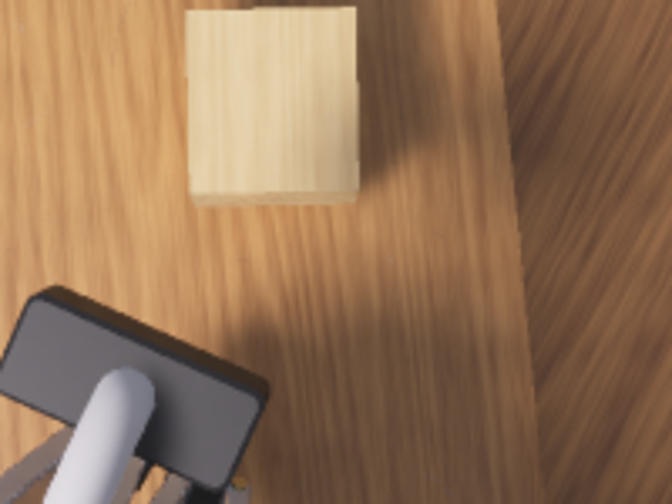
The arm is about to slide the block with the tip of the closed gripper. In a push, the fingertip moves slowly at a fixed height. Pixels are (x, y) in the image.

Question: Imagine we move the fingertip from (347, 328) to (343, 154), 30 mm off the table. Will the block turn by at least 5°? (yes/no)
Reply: yes
